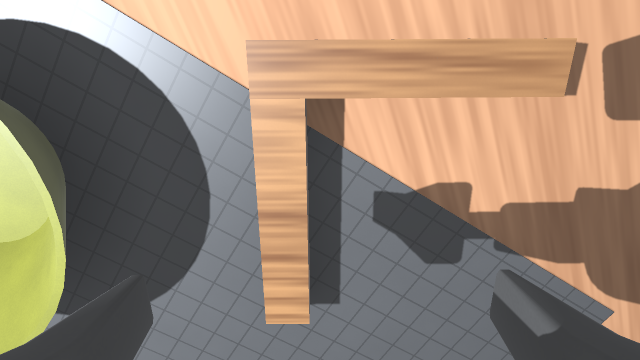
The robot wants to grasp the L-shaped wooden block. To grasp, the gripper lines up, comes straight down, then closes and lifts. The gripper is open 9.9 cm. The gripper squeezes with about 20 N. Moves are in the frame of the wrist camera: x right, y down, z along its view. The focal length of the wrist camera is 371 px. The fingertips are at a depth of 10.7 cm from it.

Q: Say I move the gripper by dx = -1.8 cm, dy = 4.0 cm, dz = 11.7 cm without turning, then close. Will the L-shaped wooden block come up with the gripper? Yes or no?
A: Yes

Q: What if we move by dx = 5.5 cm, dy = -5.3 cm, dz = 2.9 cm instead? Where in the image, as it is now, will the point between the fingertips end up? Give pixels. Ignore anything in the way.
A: [469, 125]

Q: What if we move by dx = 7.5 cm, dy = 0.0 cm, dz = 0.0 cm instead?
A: [581, 295]

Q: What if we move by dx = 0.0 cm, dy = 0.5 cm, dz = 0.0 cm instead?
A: [321, 313]

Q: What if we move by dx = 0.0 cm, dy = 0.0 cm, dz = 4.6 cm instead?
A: [320, 261]

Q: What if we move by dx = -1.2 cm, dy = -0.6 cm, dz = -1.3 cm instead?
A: [272, 290]

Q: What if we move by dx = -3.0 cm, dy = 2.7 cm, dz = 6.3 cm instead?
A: [255, 312]

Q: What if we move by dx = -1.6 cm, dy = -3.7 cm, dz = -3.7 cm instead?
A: [234, 160]
